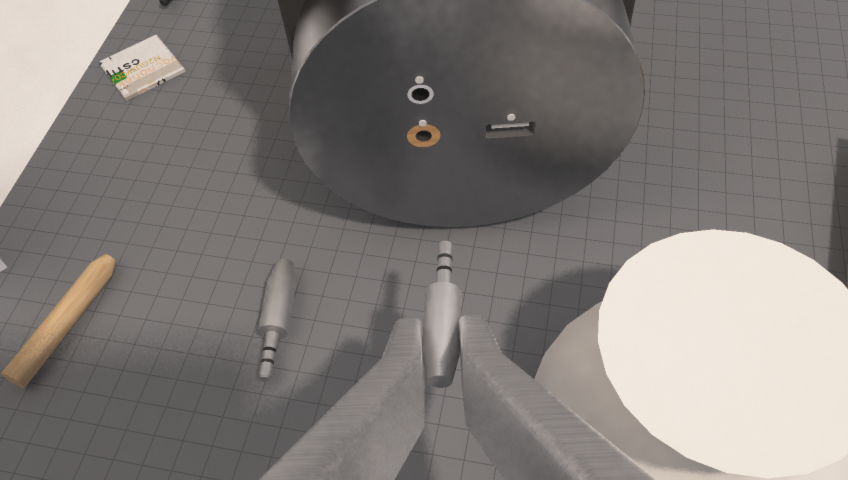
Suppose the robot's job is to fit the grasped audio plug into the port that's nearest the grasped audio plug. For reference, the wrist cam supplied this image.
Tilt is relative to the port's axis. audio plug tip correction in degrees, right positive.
-5
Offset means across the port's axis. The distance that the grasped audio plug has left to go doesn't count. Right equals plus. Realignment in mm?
-3.7 mm
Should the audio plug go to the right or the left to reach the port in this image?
The left
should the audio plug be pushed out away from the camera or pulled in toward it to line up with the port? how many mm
pulled in toward the camera, 2.8 mm
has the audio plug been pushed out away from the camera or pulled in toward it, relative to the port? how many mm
pushed out away from the camera, 2.8 mm
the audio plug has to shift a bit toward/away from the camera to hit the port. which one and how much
toward, 2.8 mm
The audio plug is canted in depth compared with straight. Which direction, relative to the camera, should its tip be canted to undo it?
Toward the camera
